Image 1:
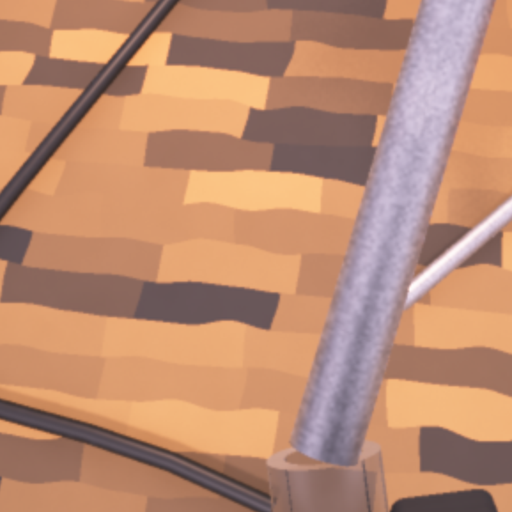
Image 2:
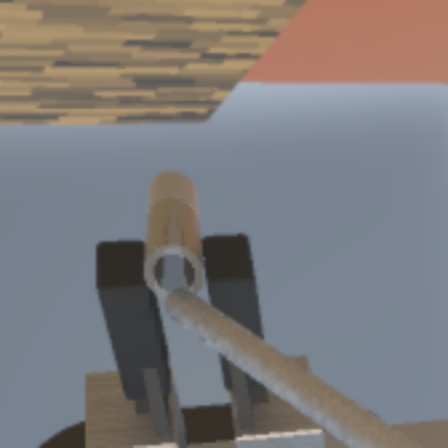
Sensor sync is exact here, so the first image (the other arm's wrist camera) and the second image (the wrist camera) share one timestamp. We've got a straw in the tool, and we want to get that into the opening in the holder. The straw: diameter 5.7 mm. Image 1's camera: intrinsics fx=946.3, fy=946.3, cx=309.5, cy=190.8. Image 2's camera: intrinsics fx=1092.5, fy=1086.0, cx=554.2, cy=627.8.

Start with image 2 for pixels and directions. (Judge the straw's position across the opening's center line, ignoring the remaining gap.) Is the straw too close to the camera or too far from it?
Too far
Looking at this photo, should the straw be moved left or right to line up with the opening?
It should be moved left.
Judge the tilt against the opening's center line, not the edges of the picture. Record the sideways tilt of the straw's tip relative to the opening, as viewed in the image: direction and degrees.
Left, 24°
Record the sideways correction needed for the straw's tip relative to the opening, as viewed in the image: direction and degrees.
Right, 24°
